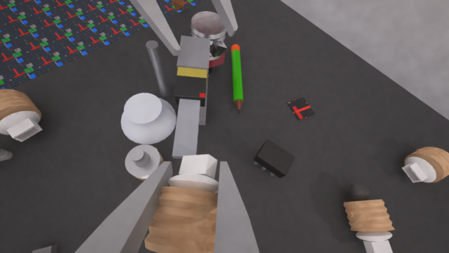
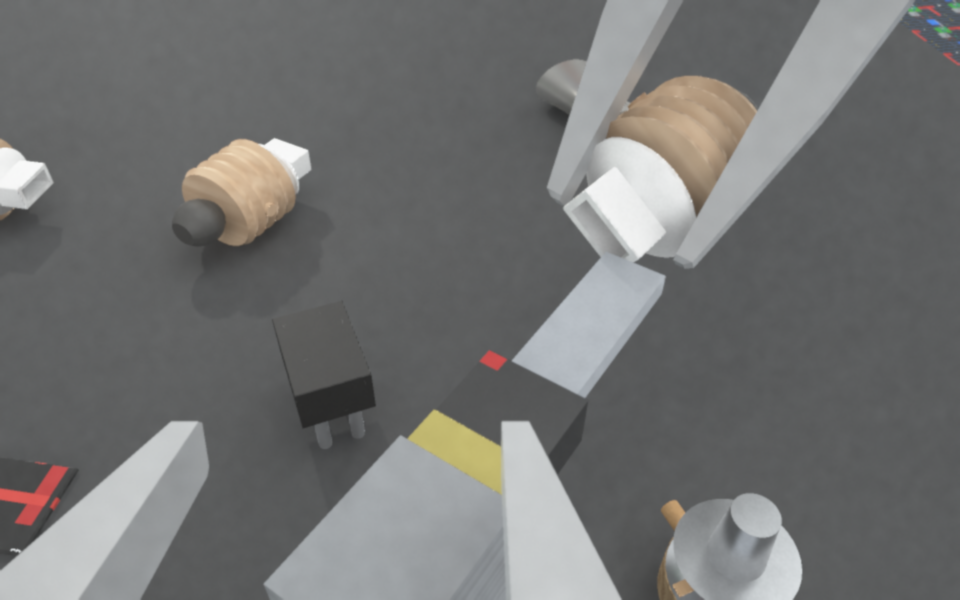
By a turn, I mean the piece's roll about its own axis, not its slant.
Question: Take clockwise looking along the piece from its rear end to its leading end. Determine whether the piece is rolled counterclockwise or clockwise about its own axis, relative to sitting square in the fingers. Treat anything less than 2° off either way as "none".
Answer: counterclockwise
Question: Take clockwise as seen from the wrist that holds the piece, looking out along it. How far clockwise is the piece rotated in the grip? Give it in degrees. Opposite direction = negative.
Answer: -28
